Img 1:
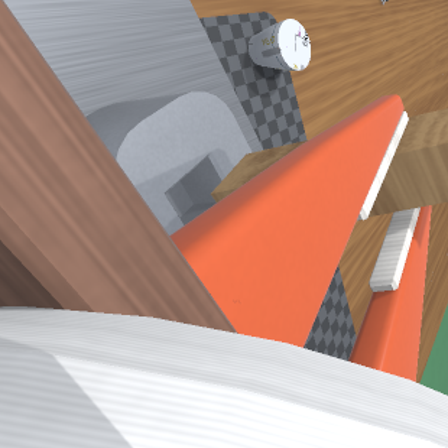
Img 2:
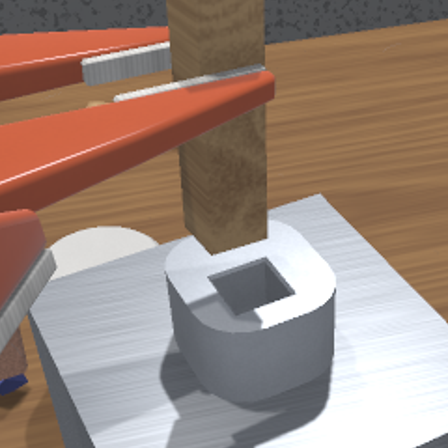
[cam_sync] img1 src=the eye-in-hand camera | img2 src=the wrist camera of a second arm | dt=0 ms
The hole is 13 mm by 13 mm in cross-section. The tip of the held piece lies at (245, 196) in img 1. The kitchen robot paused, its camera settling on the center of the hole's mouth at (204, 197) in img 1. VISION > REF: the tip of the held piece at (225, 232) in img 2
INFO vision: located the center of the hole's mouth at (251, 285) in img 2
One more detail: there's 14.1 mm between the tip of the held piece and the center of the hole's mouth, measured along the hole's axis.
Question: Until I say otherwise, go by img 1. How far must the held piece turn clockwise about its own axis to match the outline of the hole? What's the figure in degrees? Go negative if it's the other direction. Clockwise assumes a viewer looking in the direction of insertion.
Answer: 2

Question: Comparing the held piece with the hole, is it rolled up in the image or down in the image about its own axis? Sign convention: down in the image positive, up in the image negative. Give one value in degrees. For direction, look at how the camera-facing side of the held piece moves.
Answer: 2

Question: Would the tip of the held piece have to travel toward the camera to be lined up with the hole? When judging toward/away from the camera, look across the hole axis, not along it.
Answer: No

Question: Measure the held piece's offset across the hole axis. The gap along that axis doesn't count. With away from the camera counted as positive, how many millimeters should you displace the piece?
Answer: 4.5 mm

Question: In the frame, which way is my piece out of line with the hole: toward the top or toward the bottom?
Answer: bottom

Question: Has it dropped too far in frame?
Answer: Yes
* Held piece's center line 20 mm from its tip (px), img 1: (332, 177)
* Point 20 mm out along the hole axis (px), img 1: (284, 189)
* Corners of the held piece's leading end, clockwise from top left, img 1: (246, 154), (274, 198), (244, 241), (210, 194)
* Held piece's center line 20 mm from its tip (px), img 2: (221, 142)
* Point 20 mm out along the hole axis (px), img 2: (247, 208)
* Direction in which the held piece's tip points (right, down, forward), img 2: [0.00, 0.80, 0.60]
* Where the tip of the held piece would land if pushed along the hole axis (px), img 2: (229, 285)
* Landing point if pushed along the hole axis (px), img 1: (187, 202)
